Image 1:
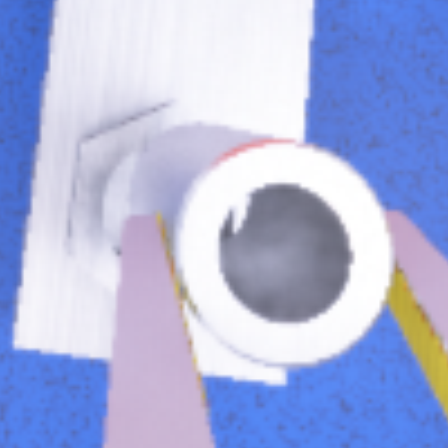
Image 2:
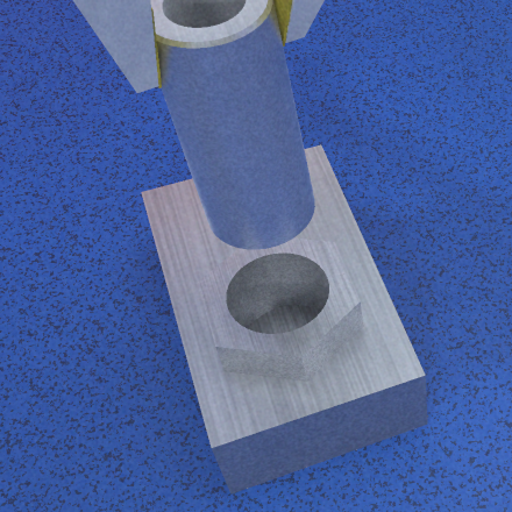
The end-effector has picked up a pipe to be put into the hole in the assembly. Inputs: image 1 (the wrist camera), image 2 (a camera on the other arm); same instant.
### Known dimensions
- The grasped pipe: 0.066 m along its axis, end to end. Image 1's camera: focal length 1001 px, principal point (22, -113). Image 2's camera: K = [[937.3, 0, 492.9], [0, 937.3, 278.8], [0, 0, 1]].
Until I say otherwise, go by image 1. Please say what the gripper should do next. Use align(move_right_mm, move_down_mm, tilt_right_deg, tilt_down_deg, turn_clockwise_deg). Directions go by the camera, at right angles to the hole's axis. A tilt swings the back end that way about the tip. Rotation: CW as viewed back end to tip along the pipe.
align(-2.3, 6.0, 1, 0, 0)

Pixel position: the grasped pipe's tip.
(202, 197)

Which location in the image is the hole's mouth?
(168, 211)

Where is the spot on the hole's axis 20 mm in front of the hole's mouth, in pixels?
(183, 223)

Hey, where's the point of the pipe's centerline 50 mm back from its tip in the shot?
(257, 234)

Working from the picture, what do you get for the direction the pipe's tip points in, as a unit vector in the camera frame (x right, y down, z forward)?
[0.01, 0.20, 0.98]

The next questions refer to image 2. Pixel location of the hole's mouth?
(278, 292)

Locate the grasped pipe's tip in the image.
(261, 208)

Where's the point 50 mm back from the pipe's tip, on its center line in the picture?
(221, 62)

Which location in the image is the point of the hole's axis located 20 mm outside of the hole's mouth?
(267, 247)

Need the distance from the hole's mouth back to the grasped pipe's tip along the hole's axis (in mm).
28.9 mm

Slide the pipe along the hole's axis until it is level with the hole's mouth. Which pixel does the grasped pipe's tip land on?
(277, 275)

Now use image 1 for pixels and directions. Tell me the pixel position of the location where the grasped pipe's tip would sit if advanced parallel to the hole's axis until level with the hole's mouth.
(178, 183)
